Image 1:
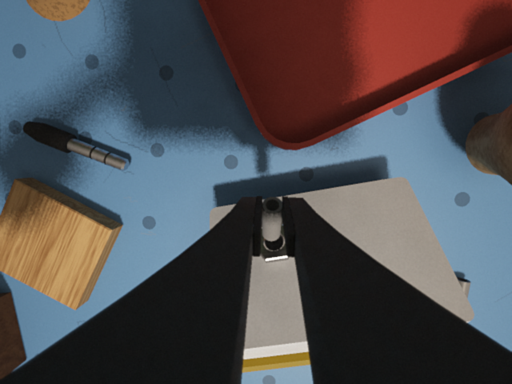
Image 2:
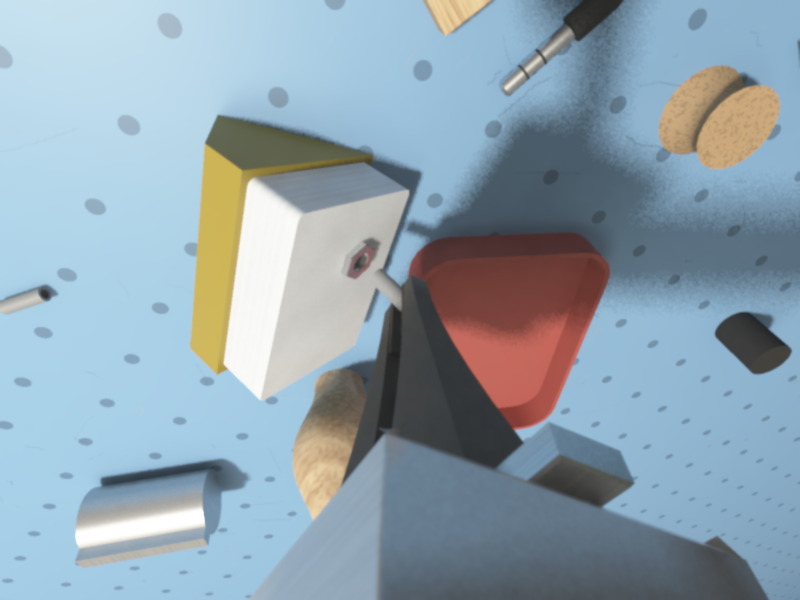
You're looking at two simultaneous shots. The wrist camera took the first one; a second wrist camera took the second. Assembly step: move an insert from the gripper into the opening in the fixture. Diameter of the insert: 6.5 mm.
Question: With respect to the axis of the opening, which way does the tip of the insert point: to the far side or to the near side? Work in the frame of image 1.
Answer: far side
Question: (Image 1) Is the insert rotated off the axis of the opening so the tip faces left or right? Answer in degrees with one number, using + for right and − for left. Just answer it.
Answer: -8
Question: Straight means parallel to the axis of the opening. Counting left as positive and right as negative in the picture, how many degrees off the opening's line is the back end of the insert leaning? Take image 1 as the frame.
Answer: -8°
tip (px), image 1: (271, 232)
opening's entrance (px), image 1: (274, 241)
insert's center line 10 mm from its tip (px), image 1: (271, 218)
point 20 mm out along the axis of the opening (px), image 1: (266, 214)
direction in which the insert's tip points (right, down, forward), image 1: [0.02, 0.57, 0.82]
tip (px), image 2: (376, 275)
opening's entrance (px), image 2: (361, 263)
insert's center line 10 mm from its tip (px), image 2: (394, 293)
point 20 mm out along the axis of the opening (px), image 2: (401, 292)
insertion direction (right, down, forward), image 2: [-0.76, -0.56, 0.34]
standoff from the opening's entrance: 0.0081 m
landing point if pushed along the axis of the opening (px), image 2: (360, 263)
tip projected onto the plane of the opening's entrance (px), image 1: (273, 242)
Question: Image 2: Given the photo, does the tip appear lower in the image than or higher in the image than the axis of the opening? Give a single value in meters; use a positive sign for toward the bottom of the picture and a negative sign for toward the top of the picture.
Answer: 0.0003
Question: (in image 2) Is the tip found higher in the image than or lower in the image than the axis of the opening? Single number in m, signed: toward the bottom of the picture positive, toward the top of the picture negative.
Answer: 0.0003
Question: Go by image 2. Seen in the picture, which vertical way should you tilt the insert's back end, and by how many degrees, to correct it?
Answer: Up, 7°
